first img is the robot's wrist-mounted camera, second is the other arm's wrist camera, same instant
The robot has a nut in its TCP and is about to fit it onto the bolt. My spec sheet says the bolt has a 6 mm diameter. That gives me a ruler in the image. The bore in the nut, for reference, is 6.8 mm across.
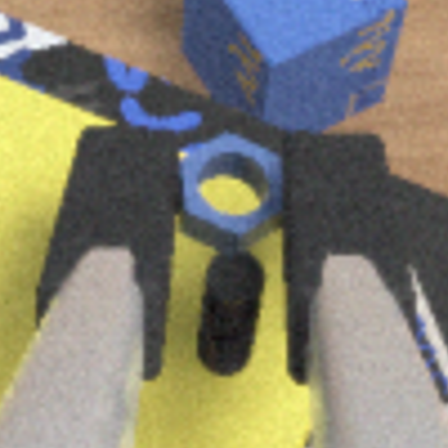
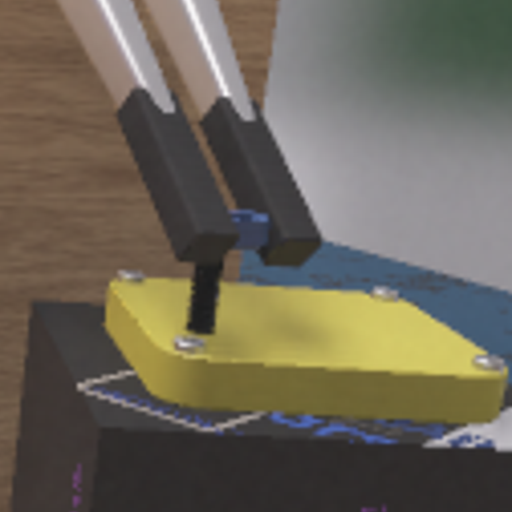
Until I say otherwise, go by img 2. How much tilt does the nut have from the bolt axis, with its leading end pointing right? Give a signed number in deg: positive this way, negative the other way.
4
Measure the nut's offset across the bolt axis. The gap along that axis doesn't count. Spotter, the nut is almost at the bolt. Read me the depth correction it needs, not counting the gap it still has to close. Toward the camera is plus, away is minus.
-5 mm
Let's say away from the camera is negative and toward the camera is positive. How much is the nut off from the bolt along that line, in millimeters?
+5 mm
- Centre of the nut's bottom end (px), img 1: [225, 207]
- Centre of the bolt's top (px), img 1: [235, 274]
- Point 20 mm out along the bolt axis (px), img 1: [250, 173]
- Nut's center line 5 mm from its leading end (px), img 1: [233, 183]
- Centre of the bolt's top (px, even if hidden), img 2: [212, 238]
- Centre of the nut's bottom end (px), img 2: [239, 243]
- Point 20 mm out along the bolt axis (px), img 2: [227, 134]
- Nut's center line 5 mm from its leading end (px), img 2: [241, 217]
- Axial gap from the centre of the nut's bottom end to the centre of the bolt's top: 1 mm
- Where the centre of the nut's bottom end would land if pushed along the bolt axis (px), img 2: [239, 246]
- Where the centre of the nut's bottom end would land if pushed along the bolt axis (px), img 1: [225, 210]
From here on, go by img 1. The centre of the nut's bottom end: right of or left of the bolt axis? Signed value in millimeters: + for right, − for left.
-2
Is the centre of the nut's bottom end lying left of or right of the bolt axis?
Left
